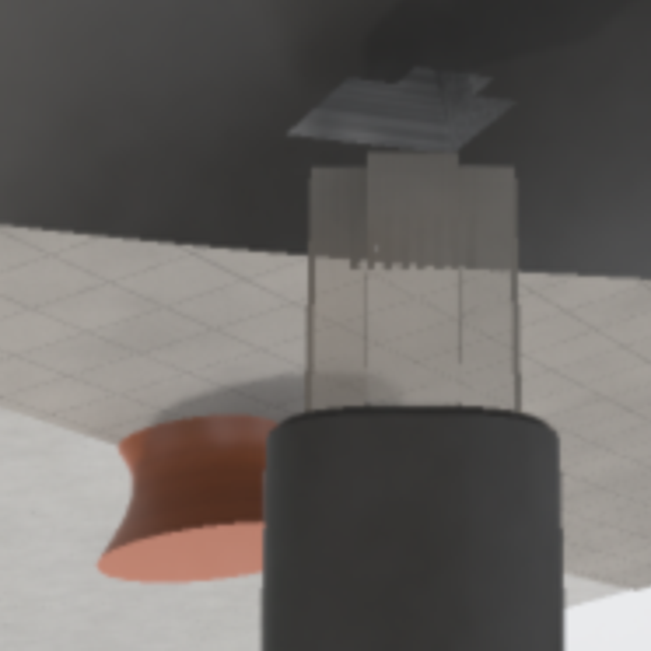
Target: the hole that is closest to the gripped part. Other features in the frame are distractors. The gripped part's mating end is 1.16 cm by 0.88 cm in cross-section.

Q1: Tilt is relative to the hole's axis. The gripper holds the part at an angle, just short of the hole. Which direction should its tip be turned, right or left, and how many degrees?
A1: Left, 10.2 degrees
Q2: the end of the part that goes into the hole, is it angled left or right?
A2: right
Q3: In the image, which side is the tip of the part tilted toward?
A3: Right
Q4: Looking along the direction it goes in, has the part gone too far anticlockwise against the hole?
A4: Yes
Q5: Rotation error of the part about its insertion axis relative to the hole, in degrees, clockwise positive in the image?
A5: -33.0
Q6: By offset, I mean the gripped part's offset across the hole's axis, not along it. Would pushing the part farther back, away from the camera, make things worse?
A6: No
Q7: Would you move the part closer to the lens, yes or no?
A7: No
